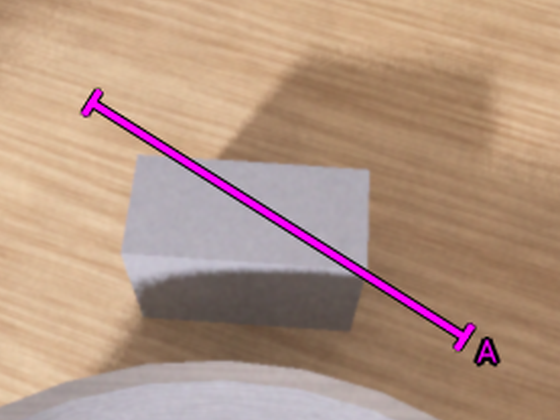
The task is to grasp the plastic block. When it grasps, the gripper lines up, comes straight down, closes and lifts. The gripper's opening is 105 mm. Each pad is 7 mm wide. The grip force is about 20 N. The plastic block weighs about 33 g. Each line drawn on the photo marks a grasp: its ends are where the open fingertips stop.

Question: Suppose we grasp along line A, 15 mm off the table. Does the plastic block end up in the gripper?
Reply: No
